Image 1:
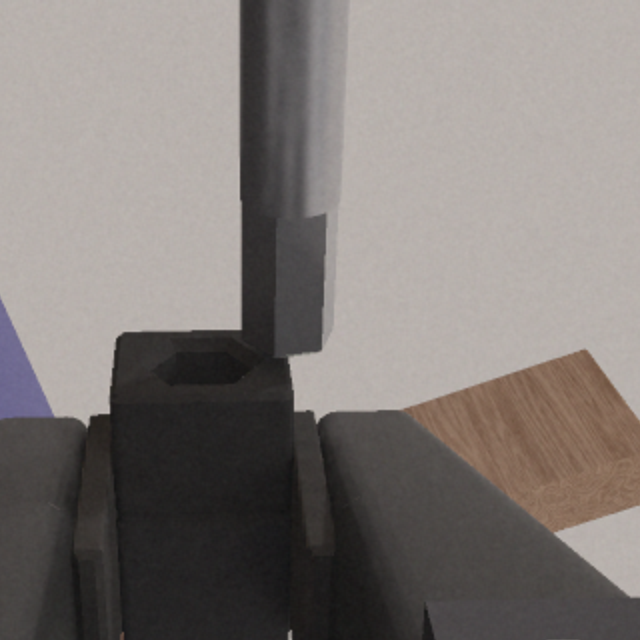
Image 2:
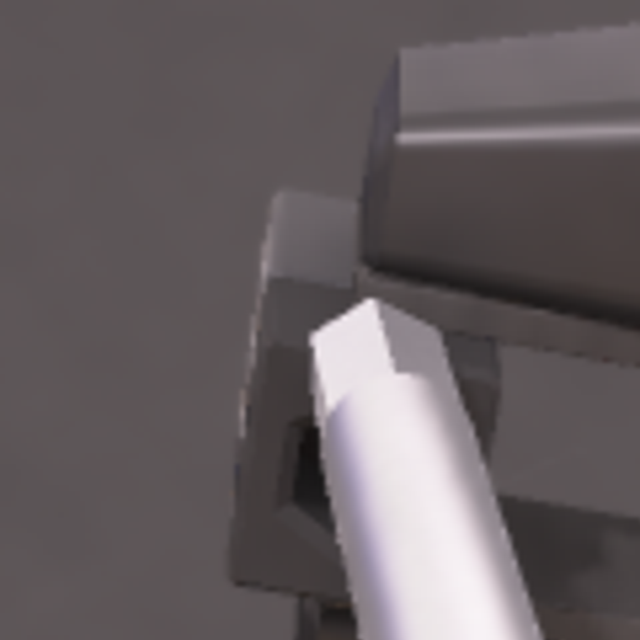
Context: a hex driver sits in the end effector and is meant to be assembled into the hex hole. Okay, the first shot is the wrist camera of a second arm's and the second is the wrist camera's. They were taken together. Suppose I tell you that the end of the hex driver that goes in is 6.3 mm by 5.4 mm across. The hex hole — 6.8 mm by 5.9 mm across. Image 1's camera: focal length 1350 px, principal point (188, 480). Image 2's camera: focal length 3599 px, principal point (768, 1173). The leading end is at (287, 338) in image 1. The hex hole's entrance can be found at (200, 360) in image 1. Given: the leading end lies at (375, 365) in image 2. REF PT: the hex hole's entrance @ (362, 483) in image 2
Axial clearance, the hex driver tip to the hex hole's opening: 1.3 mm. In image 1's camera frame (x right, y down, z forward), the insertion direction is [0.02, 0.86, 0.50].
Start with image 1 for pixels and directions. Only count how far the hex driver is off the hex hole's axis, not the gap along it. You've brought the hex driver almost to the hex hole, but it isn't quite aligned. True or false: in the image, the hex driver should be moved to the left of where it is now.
True
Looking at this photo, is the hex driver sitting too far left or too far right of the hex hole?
It's sitting too far right.
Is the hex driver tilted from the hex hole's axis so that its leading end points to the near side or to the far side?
far side
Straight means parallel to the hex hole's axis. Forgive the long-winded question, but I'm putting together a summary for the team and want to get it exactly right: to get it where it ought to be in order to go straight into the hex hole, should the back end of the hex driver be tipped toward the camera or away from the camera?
Away
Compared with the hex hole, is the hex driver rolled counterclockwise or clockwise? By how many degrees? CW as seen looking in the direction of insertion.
counterclockwise, 11°
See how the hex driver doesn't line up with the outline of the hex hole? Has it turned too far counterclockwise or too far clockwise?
counterclockwise
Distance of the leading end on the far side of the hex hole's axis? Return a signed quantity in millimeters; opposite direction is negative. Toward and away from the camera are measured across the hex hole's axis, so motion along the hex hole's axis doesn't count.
0.6
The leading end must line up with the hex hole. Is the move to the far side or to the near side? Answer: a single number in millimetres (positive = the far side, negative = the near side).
-0.6
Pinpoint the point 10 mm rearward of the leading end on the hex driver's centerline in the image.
(290, 197)
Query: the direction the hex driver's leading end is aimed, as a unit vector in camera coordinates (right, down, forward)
[0.02, 0.81, 0.58]
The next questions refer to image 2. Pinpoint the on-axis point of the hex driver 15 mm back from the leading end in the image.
(410, 493)
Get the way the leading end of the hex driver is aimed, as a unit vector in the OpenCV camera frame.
[-0.18, -0.52, 0.83]
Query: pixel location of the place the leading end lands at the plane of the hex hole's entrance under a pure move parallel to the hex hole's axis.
(375, 356)
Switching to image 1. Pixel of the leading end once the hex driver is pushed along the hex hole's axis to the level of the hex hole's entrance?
(287, 356)
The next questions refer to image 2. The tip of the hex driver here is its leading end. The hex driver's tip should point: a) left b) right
b
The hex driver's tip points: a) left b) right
a
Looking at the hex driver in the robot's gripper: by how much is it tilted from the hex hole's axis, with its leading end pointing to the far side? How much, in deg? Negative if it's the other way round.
-1
